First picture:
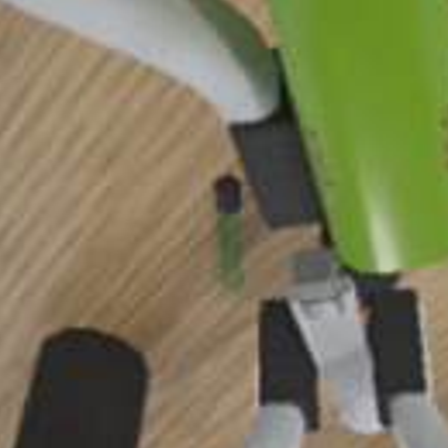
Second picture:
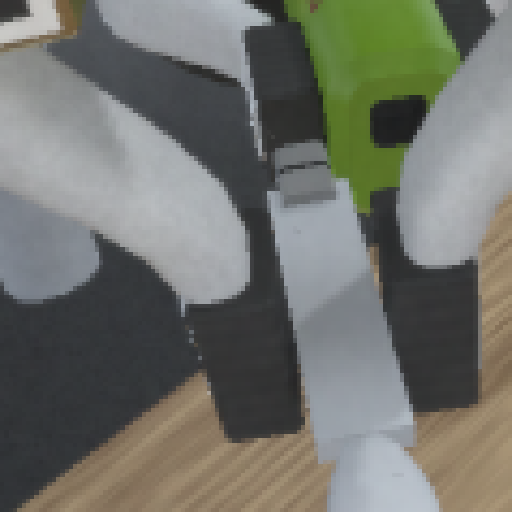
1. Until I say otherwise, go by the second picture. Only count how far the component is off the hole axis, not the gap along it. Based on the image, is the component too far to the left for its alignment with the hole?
Yes
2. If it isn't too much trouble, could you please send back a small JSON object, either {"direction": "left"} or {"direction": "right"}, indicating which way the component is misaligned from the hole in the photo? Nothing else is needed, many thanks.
{"direction": "left"}
